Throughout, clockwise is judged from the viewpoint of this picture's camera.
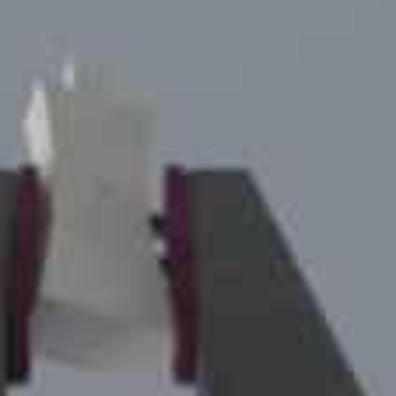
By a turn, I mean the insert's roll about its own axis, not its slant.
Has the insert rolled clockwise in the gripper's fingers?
Yes
